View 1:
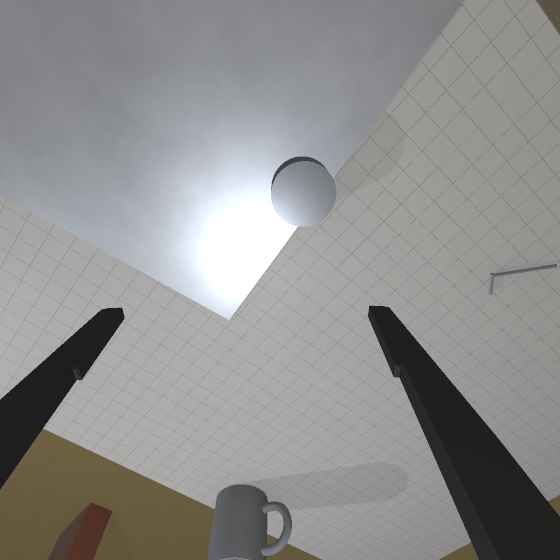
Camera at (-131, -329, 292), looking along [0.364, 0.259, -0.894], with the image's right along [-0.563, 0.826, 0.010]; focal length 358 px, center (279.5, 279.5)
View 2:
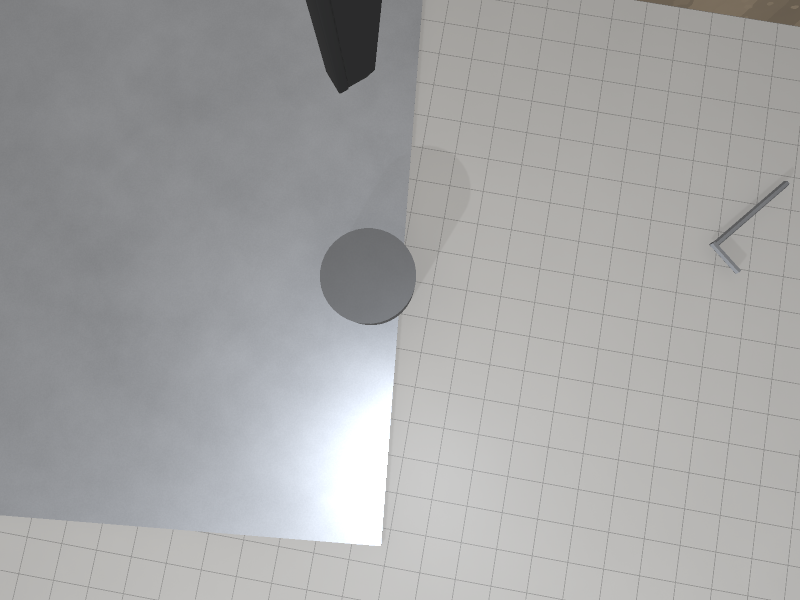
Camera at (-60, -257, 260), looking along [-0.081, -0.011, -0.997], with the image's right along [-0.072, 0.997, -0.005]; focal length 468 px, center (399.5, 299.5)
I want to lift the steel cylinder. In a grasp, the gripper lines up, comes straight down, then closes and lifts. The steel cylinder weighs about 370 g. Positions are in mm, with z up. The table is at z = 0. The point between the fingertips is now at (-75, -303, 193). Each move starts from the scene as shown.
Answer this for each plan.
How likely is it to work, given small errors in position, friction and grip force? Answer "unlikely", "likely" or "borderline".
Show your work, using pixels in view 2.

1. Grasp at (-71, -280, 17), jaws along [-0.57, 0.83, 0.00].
Open fingertips: (293, 352) and (425, 276)
Their height above the table: 17 mm
Way in: clear.
The fingers overlap it by 8 mm from their tips.
They meet a corner or a slope.
That's too steep for friction to hold.
Answer: unlikely

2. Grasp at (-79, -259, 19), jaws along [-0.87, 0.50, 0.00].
Open fingertips: (358, 364) and (444, 238)
Their height above the table: 19 mm
Way in: clear.
The fingers overlap it by 6 mm from their tips.
They meet a corner or a slope.
That's too steep for friction to hold.
Answer: unlikely

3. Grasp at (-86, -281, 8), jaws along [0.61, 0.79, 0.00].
Open fingertips: (308, 238) and (416, 335)
Their height above the table: 8 mm
Way in: clear.
The fingers overlap it by 17 mm from their tips.
Width at the pads: 47 mm
Once gripped, the pads press on it about 10° from head-on.
Weight: about 370 g
Center of mass: (369, 278), 6 mm horizontally from the middle of where it's gripped
The pads can hold that.
Answer: likely

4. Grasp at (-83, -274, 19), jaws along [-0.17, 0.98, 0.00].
Open fingertips: (296, 299) and (448, 283)
Their height above the table: 19 mm
Way in: clear.
The fingers overlap it by 6 mm from their tips.
Width at the pads: 47 mm
Once gripped, the pads press on it about 15° from head-on.
Weight: about 370 g
Center of mass: (369, 278), 8 mm horizontally from the middle of where it's gripped
The pads can hold that.
Answer: likely

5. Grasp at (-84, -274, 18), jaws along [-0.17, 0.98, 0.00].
Open fingertips: (297, 296) and (448, 280)
Their height above the table: 18 mm
Way in: clear.
The fingers overlap it by 7 mm from their tips.
Width at the pads: 47 mm
Once gripped, the pads press on it about 10° from head-on.
Weight: about 370 g
Center of mass: (369, 278), 6 mm horizontally from the middle of where it's gripped
The pads can hold that.
Answer: likely

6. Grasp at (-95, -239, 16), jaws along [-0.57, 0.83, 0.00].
Open fingertips: (375, 310) and (504, 235)
Their height above the table: 16 mm
Way in: a finger hits the steel cylinder at (374, 313).
Answer: unlikely
